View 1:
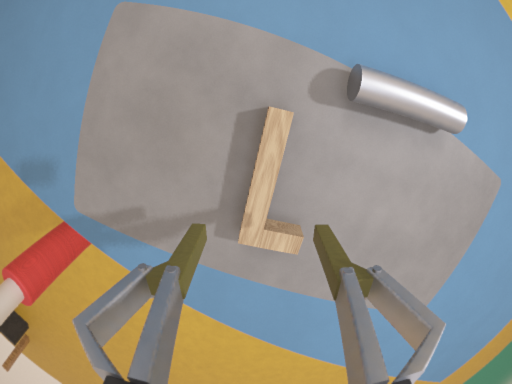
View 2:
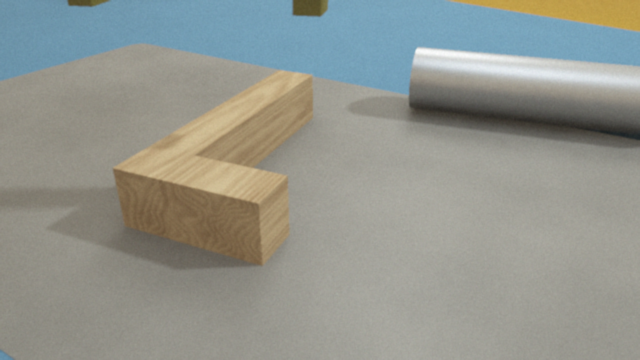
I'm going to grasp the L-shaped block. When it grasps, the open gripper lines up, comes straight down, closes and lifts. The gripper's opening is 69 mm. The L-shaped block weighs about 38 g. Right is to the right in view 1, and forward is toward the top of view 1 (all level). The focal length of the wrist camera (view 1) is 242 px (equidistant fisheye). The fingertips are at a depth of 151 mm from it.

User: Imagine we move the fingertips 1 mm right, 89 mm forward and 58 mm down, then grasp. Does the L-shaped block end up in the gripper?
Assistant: No.

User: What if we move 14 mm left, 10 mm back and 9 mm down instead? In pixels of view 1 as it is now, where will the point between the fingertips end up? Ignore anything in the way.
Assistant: [239, 239]

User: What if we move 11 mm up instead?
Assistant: [260, 242]
